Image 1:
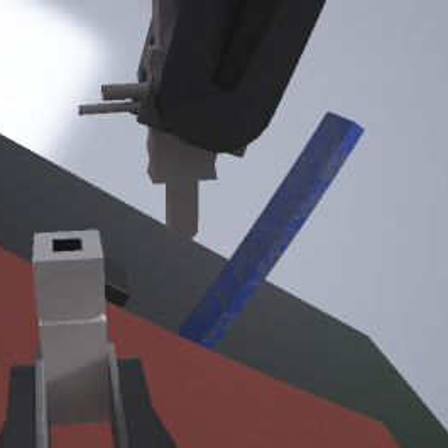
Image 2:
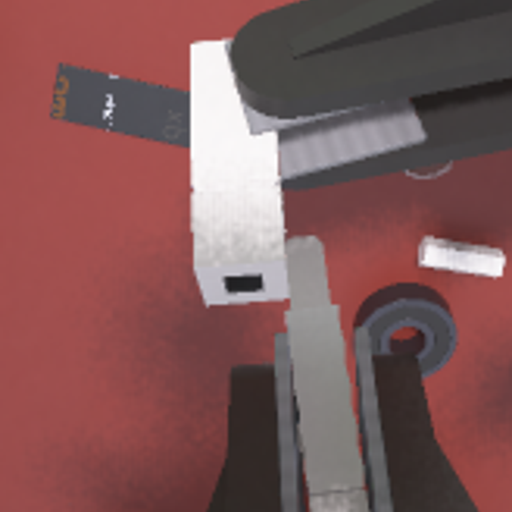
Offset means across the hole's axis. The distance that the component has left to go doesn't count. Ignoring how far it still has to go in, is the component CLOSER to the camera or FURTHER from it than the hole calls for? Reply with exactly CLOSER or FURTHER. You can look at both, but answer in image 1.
CLOSER

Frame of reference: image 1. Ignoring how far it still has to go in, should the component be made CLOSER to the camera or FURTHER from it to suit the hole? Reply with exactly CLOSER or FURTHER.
FURTHER

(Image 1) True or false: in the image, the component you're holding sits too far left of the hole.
False

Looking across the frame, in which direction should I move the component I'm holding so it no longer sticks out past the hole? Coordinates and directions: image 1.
To the left.

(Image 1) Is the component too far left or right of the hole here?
right
